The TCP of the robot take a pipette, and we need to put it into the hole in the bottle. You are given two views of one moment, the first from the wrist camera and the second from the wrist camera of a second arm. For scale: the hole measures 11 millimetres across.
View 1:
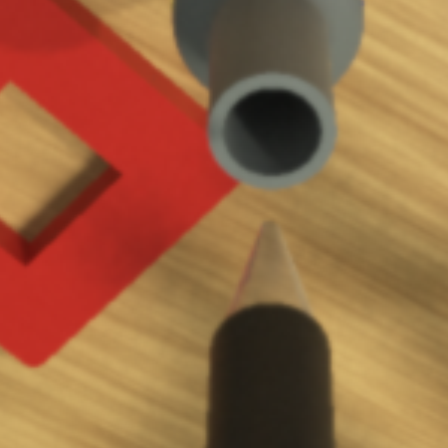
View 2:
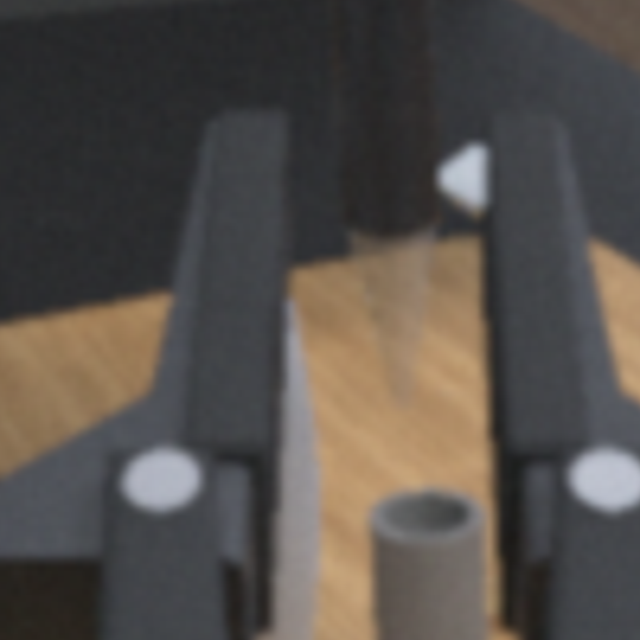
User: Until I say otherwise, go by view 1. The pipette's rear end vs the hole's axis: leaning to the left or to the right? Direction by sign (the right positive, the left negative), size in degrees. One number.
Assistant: -1
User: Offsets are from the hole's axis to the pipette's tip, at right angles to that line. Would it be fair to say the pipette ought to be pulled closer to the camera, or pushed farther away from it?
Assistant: pulled
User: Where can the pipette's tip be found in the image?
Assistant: (270, 229)
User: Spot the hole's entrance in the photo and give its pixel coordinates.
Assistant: (272, 132)
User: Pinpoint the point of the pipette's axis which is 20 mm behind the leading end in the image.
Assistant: (270, 332)
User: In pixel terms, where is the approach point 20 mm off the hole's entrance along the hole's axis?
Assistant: (275, 220)
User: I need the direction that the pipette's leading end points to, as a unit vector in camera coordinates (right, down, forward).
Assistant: [0.00, -0.53, 0.85]
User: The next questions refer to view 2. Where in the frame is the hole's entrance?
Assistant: (426, 514)
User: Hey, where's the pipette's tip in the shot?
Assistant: (402, 407)
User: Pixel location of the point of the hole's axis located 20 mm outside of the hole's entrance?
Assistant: (421, 359)
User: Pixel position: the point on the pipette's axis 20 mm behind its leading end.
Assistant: (394, 247)
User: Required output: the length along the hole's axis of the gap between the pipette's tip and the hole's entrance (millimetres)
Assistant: 15.2
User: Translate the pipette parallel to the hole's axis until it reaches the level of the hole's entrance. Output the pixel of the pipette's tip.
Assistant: (407, 525)
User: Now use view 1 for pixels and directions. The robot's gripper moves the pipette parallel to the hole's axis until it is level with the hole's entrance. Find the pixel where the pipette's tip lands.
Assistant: (268, 162)
